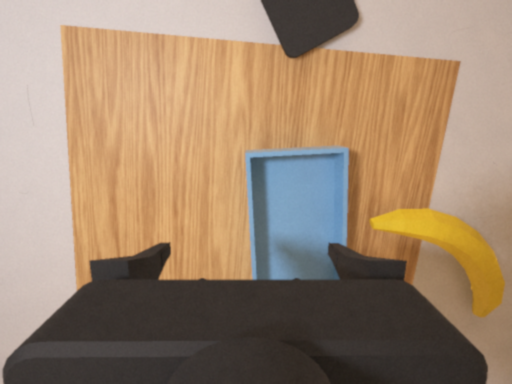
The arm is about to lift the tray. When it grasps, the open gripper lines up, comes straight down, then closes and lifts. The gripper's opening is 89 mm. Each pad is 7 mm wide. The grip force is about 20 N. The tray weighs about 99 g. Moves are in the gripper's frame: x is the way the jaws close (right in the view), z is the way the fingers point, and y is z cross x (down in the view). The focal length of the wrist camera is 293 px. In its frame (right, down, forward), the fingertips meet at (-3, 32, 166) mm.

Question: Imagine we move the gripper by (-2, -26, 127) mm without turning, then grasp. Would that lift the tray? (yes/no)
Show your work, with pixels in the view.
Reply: Open fingertips: (202, 169) and (294, 170)
Their height above the table: 11 mm
Way in: clear.
The fingers overlap it by 21 mm from their tips.
Width at the pads: 4 mm
Once gripped, the pads press on it head-on.
Weight: about 99 g
Center of mass: (295, 234), 82 mm horizontally from the middle of where it's gripped
The pads can hold that.
Answer: yes

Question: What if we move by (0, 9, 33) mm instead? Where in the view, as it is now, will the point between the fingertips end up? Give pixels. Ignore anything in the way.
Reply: (249, 240)

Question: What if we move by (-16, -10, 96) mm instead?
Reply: (232, 192)

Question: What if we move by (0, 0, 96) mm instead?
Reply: (250, 203)

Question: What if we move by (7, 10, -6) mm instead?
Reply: (262, 268)

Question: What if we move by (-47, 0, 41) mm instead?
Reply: (182, 224)

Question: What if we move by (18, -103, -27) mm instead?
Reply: (294, 35)

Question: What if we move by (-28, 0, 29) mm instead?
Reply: (207, 230)

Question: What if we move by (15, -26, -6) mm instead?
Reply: (279, 207)
